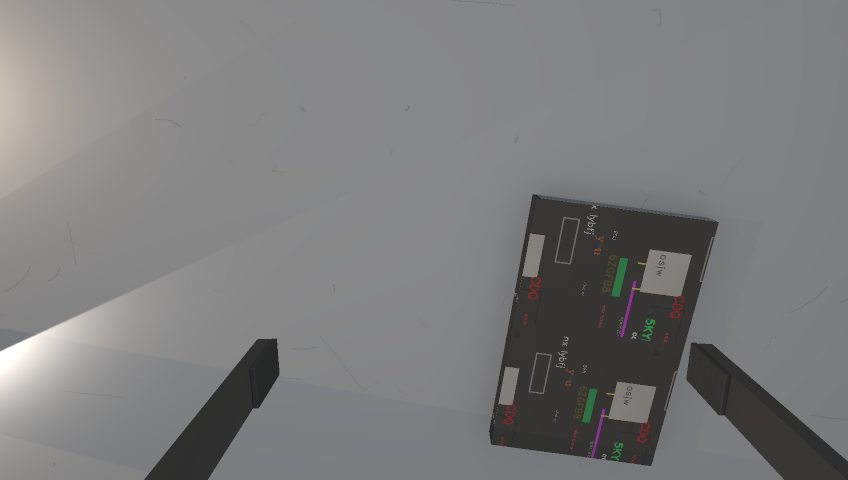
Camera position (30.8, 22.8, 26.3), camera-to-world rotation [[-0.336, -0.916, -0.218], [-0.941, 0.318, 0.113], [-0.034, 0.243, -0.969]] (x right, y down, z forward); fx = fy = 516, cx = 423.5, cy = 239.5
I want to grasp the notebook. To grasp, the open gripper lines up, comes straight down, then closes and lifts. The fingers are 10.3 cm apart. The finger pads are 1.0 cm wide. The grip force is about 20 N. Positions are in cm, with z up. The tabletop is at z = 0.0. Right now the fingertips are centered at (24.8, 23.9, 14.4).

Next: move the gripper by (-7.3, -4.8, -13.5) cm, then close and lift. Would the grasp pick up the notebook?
Yes.

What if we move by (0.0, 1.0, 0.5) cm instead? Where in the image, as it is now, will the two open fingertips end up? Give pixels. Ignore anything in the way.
(235, 377) and (656, 383)

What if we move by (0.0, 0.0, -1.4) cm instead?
(293, 333) and (664, 337)

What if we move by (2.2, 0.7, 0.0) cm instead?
(216, 287) and (637, 290)

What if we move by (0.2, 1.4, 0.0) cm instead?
(226, 365) and (631, 370)
